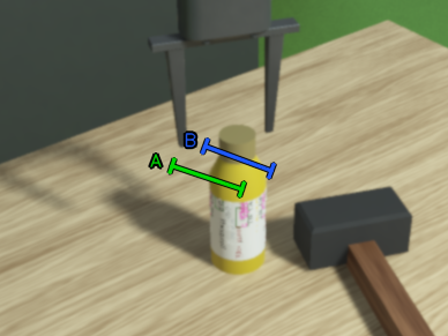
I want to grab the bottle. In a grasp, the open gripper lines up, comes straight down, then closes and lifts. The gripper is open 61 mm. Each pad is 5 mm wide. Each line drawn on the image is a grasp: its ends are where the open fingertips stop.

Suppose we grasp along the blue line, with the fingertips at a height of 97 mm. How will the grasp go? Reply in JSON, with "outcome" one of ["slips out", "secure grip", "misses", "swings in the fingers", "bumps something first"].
{"outcome": "secure grip"}
